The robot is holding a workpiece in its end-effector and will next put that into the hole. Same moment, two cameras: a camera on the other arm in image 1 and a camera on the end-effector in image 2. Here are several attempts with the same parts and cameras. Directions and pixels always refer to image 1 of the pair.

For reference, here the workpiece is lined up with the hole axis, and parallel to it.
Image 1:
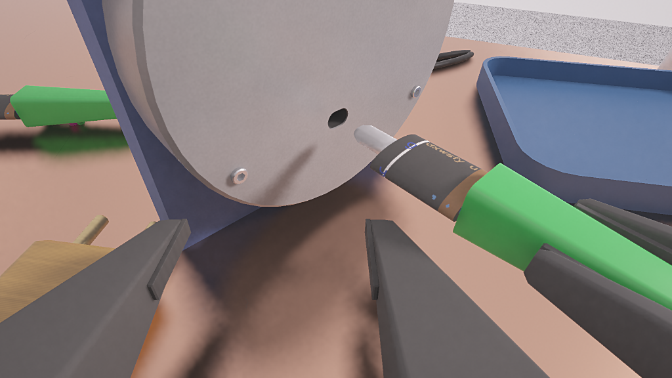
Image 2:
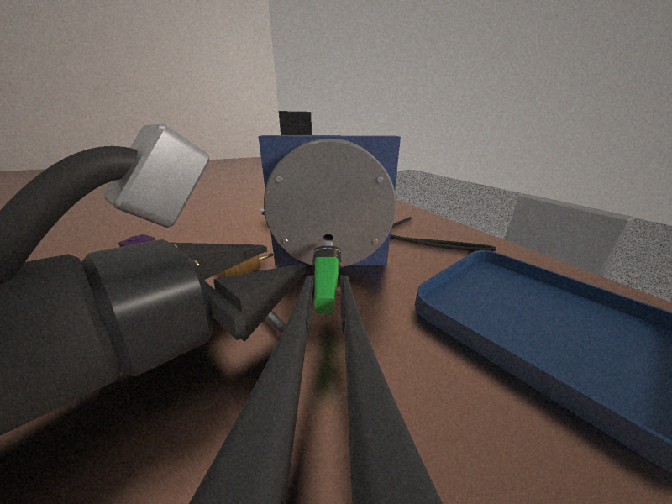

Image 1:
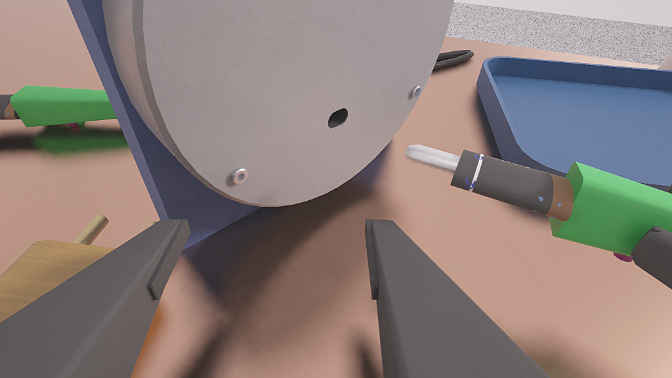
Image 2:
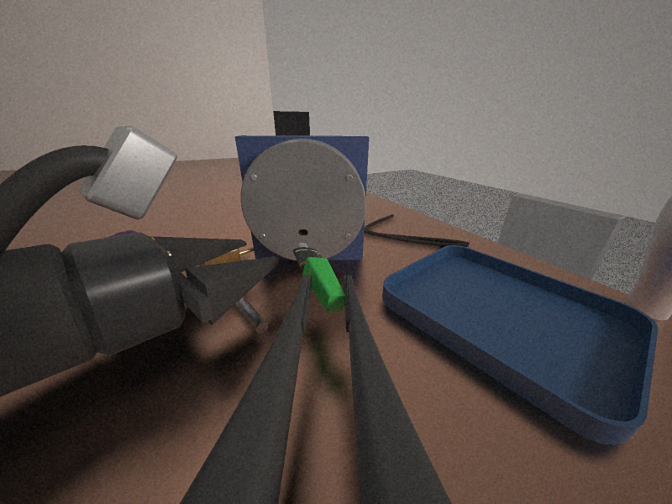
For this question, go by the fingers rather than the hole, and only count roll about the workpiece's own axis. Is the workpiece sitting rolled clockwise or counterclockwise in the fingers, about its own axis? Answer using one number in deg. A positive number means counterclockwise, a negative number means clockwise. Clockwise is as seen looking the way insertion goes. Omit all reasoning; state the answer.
-15
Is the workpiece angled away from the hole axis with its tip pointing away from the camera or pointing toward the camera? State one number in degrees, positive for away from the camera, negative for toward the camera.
-16
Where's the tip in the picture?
[407, 151]
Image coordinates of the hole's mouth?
[338, 118]
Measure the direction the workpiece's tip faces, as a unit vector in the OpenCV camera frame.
[-0.89, -0.32, 0.33]

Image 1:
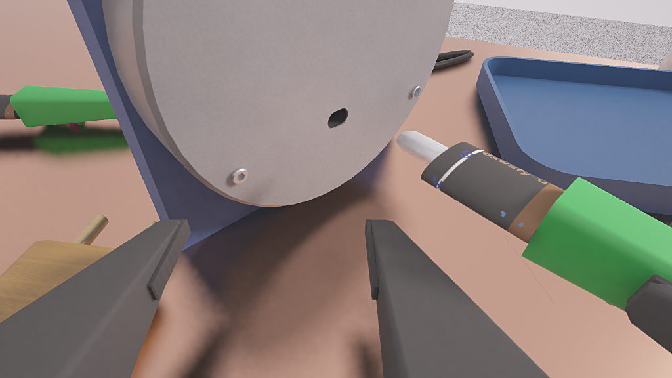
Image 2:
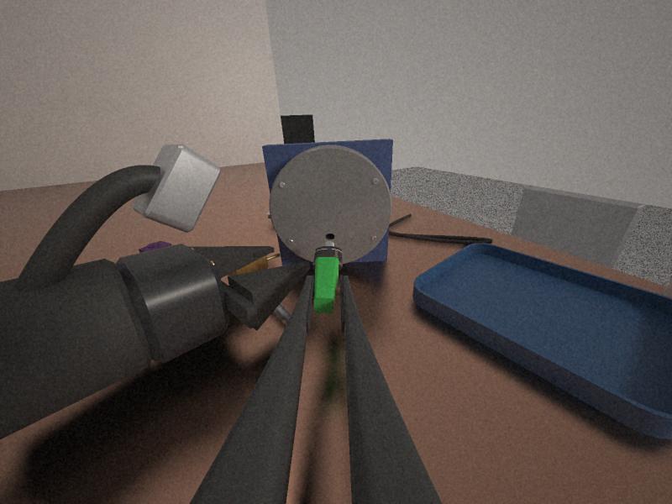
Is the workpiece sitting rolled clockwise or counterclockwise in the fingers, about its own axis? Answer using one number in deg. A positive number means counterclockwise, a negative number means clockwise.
0
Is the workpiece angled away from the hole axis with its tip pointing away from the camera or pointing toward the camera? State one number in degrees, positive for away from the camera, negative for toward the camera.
1
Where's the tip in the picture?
[402, 136]
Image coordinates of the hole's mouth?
[338, 118]
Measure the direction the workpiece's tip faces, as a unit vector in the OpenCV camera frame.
[-0.67, -0.50, 0.55]

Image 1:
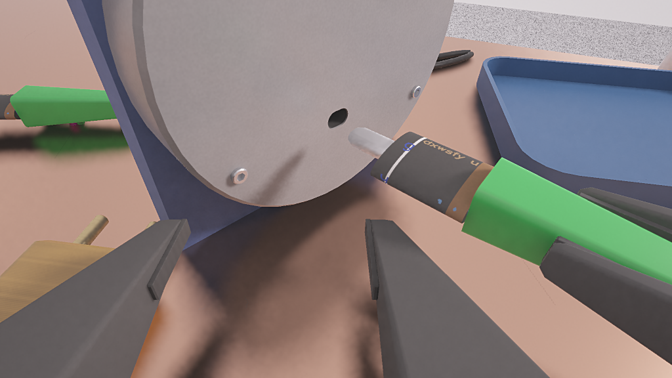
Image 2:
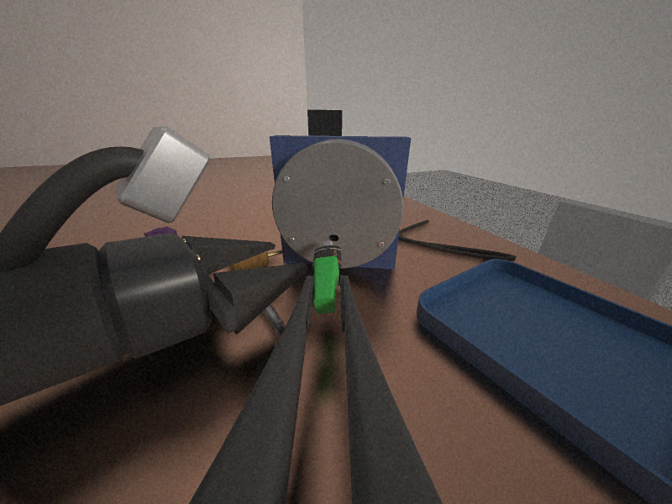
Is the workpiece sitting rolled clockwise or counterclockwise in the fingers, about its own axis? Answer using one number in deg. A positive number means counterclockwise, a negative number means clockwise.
7
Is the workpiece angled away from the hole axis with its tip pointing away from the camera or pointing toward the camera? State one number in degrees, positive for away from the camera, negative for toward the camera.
-5
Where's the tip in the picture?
[353, 134]
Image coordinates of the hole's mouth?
[338, 118]
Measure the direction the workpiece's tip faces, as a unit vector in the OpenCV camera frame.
[-0.76, -0.44, 0.48]

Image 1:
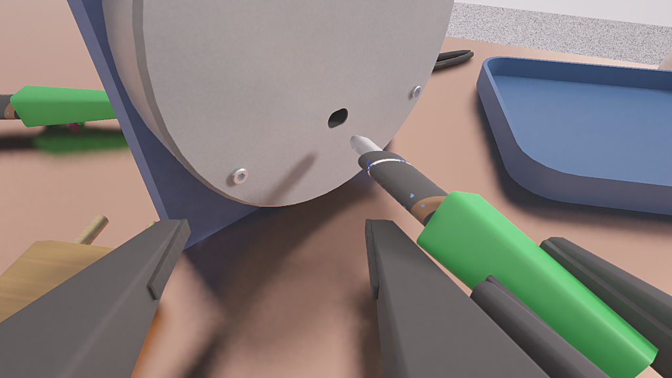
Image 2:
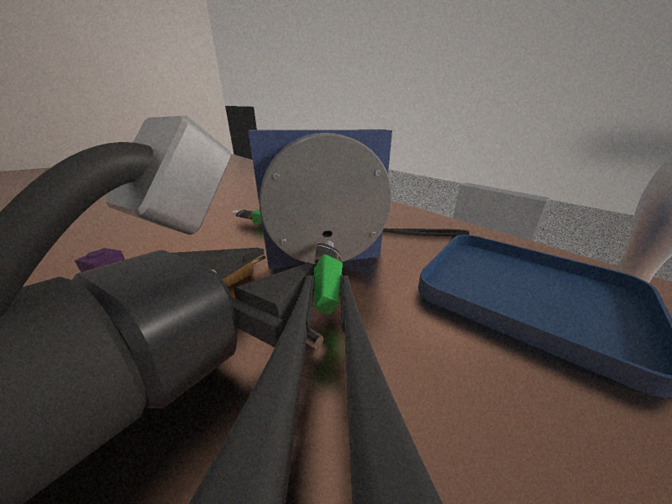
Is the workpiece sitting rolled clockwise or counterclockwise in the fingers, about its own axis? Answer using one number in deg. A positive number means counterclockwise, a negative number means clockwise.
-29
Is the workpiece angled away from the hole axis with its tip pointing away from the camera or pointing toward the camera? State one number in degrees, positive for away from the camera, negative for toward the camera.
9
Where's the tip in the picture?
[356, 140]
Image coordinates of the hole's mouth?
[338, 118]
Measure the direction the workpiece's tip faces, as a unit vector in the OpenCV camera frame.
[-0.52, -0.56, 0.64]

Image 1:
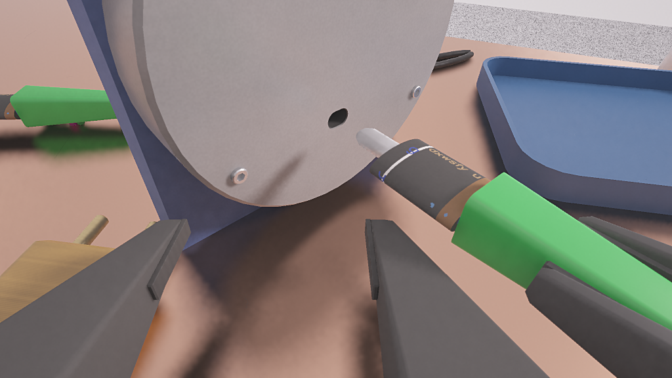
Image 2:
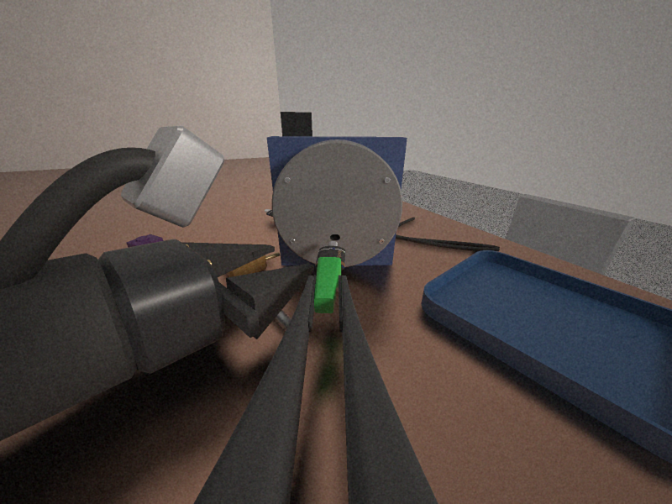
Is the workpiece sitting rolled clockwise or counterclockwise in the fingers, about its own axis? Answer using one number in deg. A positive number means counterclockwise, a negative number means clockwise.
0
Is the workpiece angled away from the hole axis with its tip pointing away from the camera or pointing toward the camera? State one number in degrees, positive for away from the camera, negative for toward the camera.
3
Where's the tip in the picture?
[362, 133]
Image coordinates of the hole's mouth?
[338, 118]
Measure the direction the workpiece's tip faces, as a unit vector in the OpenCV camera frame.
[-0.63, -0.52, 0.57]
